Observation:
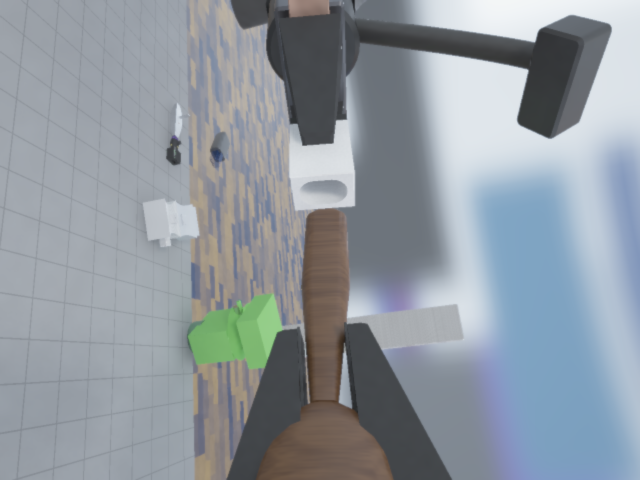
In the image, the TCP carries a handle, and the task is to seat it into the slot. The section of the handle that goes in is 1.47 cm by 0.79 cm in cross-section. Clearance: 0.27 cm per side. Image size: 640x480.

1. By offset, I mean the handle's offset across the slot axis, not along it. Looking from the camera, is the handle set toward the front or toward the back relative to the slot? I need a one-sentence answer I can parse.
It is set toward the front.

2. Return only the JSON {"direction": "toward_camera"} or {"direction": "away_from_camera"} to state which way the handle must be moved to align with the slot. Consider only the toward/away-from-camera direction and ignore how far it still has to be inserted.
{"direction": "away_from_camera"}

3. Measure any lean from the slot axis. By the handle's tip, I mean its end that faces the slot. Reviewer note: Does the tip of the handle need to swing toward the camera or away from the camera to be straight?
The tip needs to swing 11.7° toward the camera.

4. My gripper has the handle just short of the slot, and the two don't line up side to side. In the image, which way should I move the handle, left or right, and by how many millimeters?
Left, 0.6 mm

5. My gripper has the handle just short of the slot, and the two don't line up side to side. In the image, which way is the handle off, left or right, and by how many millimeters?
Right, 0.6 mm

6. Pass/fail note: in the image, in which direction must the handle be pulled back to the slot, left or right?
Left

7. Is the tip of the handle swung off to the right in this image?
Yes.
